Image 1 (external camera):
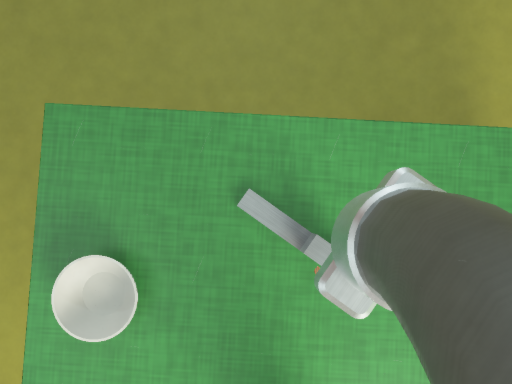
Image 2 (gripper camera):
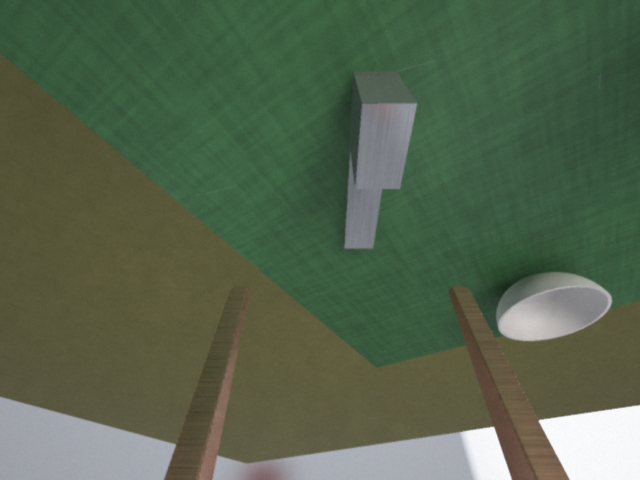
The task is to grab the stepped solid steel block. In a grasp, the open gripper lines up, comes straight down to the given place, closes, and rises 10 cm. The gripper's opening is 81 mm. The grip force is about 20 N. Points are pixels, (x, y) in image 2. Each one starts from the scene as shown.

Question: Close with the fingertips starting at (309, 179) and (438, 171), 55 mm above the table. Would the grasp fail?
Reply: No

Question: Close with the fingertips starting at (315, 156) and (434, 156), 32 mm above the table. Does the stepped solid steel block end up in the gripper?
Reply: Yes

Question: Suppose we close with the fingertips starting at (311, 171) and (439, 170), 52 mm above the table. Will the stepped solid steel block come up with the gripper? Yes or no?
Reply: Yes

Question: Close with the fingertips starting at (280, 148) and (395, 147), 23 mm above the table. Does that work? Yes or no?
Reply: Yes

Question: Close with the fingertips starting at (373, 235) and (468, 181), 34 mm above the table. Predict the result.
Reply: The fingers miss it, and close on air.

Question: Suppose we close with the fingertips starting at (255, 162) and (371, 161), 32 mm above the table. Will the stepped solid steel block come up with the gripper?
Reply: No

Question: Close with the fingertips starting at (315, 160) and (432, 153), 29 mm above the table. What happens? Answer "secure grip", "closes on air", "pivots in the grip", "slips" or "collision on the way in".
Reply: secure grip
